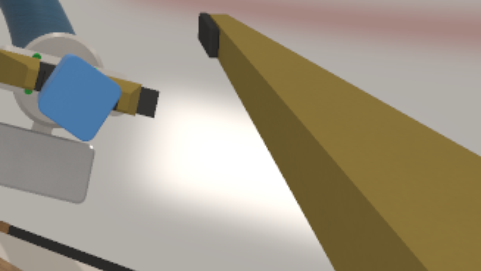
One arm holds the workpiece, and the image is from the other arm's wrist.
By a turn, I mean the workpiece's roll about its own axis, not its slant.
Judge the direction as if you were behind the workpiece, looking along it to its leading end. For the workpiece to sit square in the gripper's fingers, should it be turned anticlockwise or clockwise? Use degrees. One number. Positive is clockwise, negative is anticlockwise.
21
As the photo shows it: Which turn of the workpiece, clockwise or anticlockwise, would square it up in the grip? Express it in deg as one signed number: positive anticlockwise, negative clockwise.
21
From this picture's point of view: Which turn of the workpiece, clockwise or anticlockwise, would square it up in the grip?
anticlockwise
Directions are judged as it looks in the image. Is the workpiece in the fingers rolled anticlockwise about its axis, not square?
no
